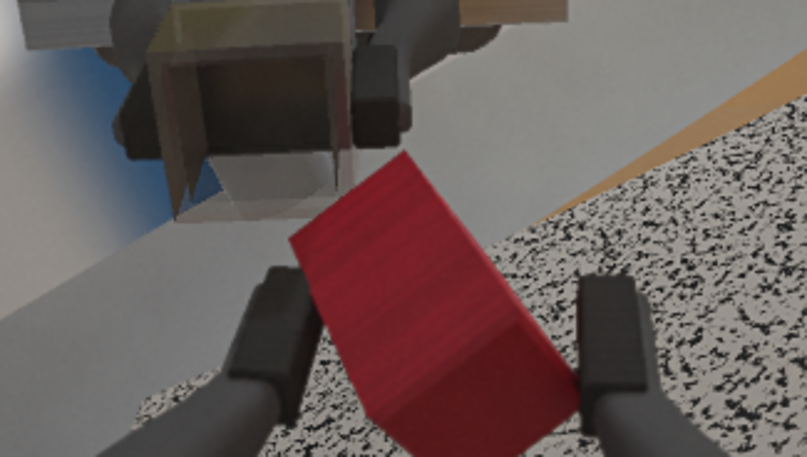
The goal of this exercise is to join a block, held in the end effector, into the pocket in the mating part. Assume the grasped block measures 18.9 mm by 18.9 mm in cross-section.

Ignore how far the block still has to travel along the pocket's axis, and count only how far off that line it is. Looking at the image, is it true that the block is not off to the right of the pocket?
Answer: No
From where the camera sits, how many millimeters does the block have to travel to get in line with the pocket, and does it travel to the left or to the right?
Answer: 18.8 mm, to the left
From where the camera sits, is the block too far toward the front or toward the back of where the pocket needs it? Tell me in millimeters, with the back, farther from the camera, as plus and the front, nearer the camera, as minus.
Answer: +7.0 mm
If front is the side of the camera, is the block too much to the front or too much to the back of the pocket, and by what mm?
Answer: Too much to the back, 7.0 mm.
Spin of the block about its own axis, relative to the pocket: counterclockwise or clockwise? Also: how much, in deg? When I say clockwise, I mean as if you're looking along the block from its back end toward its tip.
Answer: Counterclockwise, 30°
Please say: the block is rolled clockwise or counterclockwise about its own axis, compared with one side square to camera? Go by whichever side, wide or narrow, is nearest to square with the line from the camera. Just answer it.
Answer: Counterclockwise
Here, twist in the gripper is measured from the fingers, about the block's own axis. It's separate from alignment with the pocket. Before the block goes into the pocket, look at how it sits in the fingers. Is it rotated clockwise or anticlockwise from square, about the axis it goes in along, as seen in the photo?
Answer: It's rotated anticlockwise from square.
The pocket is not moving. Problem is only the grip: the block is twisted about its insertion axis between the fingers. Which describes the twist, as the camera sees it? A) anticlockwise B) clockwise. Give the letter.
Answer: A
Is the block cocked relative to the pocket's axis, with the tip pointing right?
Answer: No
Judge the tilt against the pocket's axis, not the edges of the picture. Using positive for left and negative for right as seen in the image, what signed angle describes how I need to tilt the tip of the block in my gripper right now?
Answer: -17°
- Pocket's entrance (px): (253, 137)
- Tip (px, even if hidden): (383, 236)
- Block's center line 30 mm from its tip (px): (466, 375)
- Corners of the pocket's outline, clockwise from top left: (167, 70), (324, 61), (336, 200), (189, 207)
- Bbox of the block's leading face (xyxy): [295, 154, 465, 310]
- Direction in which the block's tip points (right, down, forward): [-0.42, -0.40, 0.82]
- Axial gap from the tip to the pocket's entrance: 10.8 mm
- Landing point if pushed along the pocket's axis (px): (382, 194)
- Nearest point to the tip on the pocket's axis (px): (244, 176)
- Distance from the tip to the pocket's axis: 20.1 mm
